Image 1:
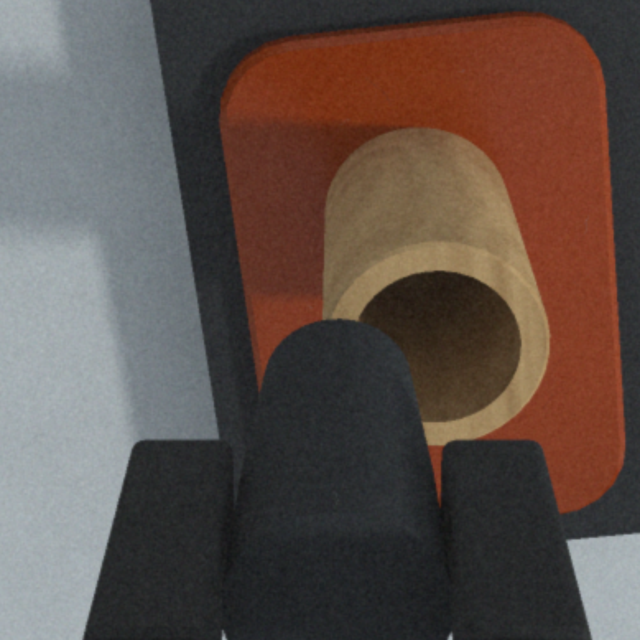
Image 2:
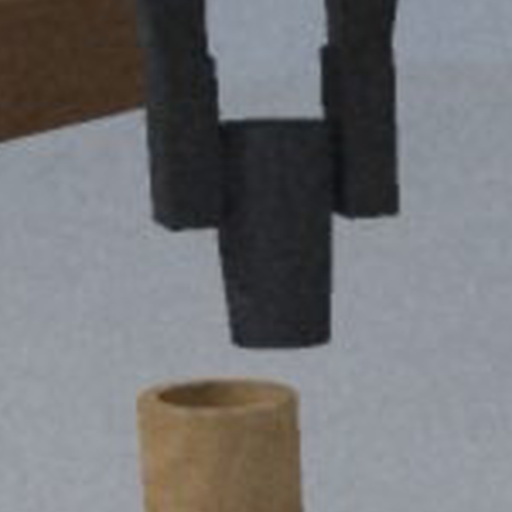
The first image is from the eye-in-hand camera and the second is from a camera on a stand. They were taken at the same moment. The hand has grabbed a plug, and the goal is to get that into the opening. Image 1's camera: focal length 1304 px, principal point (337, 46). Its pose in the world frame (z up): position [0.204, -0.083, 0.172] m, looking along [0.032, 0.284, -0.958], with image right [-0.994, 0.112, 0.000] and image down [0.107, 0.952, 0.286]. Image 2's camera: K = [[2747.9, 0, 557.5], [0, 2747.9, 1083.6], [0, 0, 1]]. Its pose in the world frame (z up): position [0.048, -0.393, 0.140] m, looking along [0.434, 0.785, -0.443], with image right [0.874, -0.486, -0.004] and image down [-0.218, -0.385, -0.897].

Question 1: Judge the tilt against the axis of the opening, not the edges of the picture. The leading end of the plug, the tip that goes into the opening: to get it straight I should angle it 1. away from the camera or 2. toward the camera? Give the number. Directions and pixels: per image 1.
1
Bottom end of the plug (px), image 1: (337, 383)
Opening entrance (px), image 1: (436, 348)
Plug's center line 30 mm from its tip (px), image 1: (337, 606)
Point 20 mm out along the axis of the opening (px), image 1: (452, 463)
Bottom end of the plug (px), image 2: (281, 341)
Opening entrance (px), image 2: (217, 394)
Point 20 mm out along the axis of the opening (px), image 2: (209, 254)
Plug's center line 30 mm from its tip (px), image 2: (269, 126)
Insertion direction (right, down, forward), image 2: [0.00, 0.90, 0.44]
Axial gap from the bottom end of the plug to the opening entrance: 6.8 mm
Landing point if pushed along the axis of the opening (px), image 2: (283, 388)
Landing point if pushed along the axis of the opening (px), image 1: (337, 348)
